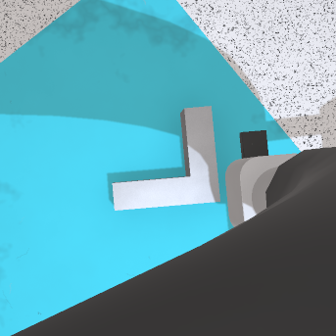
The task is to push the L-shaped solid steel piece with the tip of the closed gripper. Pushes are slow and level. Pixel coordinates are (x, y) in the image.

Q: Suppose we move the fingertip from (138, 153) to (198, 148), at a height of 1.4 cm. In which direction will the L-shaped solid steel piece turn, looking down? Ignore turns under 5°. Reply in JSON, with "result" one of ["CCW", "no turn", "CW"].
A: {"result": "CW"}
